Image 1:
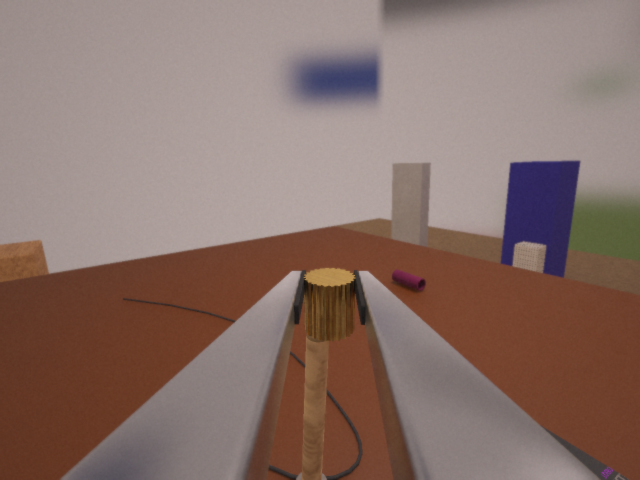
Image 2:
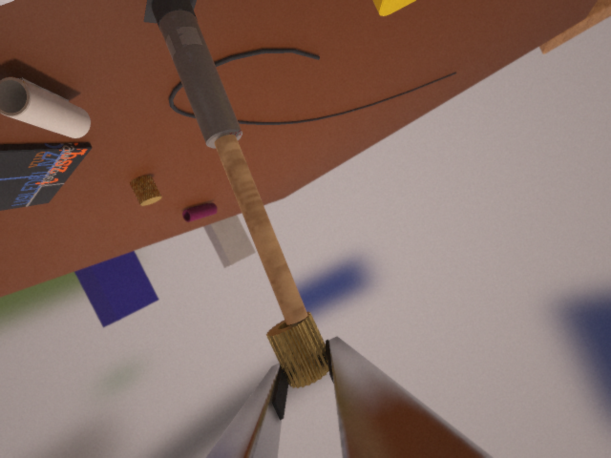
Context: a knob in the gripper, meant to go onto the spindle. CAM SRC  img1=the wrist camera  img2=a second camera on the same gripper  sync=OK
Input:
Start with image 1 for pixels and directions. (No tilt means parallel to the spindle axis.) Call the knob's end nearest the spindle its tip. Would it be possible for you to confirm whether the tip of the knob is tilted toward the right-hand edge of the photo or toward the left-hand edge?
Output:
It is tilted toward the right-hand edge.
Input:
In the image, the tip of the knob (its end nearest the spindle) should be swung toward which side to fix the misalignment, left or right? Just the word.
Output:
left
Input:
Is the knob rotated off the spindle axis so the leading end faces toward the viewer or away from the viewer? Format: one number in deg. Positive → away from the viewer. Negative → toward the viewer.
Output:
-2
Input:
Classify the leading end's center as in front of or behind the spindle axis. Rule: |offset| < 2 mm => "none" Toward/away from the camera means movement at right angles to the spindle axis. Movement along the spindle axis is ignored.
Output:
behind
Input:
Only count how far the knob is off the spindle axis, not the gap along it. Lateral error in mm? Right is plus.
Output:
4.0 mm
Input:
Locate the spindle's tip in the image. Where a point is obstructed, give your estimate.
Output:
[317, 335]
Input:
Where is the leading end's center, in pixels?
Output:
[329, 328]
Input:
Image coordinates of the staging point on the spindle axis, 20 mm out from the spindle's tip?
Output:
[320, 283]
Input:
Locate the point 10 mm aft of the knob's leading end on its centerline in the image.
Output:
[329, 302]
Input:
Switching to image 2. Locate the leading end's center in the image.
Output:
[288, 323]
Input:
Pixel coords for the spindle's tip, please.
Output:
[297, 319]
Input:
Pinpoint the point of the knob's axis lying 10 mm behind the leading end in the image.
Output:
[299, 347]
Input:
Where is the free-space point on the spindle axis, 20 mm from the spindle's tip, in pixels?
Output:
[318, 372]
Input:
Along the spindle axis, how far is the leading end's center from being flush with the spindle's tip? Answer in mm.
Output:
0.9 mm
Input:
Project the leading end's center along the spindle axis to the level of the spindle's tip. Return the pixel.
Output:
[287, 321]
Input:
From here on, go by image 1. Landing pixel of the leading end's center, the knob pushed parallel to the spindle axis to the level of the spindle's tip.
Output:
[329, 330]
